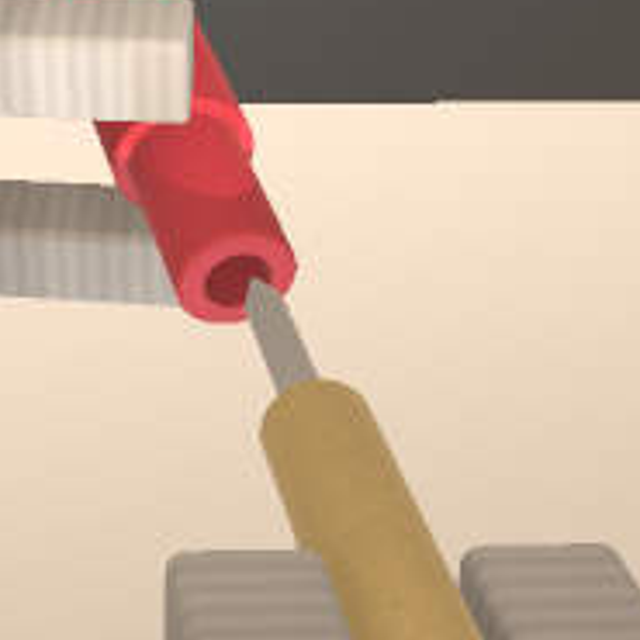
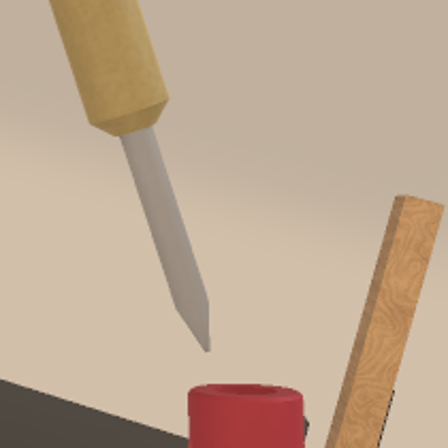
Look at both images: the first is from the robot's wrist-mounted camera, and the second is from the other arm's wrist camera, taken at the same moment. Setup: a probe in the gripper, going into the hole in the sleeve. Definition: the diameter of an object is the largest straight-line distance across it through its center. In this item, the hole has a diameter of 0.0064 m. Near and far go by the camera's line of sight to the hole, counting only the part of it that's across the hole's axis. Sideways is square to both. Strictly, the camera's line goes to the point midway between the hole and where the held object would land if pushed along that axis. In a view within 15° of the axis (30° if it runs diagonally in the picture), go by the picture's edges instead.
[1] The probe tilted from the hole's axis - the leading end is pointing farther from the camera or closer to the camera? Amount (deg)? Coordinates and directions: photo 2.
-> farther, 11°

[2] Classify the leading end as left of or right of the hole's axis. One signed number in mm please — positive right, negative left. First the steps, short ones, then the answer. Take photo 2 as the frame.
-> Leading end at x=207, y=351, hole at x=244, y=390
Gap along the axis ≈ 3.9 mm
Pushed straight in, it lands at x=208, y=389
Its miss has a component of 36.6 px left
Scale that way ≈ 10.12 px/mm
Offset = 36.6 / 10.12 = 3.6 mm
So: -3.6

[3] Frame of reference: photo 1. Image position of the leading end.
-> x=253, y=279

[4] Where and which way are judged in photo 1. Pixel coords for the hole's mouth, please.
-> x=237, y=281

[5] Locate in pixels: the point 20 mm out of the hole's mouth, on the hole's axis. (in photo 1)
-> x=311, y=448

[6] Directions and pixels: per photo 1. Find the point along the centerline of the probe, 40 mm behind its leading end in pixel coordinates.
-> x=363, y=540

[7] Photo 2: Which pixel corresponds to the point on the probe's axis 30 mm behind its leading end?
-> x=116, y=71

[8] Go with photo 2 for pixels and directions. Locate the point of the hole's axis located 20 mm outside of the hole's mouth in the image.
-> x=240, y=193

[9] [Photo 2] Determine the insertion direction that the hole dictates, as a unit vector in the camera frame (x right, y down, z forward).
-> [0.00, 1.00, -0.08]

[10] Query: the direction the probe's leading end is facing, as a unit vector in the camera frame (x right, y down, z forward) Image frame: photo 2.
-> [0.32, 0.95, 0.04]

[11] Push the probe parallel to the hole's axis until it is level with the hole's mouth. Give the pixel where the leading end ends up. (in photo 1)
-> x=240, y=250
